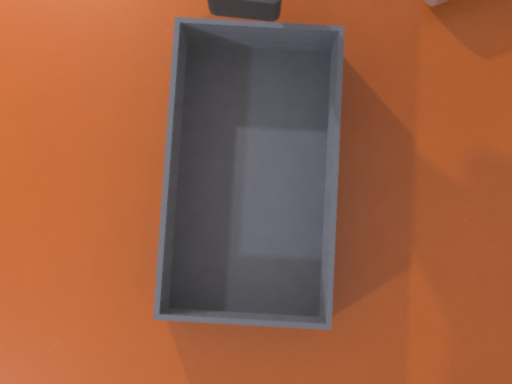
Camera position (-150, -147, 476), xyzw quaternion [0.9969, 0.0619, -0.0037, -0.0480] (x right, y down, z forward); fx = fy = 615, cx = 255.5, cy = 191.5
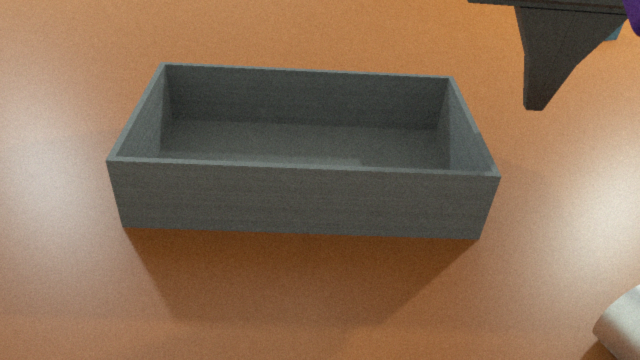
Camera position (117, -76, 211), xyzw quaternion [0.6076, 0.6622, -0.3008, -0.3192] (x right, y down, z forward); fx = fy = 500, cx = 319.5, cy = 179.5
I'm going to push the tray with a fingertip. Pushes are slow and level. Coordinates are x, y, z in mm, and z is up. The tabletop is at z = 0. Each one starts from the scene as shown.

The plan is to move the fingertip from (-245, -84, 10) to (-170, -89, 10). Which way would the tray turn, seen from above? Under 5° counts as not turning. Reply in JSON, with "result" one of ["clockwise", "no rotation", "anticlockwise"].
{"result": "no rotation"}

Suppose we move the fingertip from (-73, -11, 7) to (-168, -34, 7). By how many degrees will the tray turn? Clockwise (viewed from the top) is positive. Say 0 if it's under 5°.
-24

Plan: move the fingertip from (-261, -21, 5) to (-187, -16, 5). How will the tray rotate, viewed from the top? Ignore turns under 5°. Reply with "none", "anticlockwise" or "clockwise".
clockwise

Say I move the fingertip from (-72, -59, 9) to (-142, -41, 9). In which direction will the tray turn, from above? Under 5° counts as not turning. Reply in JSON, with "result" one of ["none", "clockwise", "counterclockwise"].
{"result": "counterclockwise"}

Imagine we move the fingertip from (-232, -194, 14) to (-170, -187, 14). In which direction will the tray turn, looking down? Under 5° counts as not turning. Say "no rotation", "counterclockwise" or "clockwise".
counterclockwise

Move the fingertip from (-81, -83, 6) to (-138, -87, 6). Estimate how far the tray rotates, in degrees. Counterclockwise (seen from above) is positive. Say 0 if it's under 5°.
0

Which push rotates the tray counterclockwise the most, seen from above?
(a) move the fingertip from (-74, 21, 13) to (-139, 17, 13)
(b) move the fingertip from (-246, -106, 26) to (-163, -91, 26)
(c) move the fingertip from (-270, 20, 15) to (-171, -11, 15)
(a)

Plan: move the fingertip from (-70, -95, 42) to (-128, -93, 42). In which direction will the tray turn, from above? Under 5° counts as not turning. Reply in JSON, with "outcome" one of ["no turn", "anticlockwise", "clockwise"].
{"outcome": "no turn"}
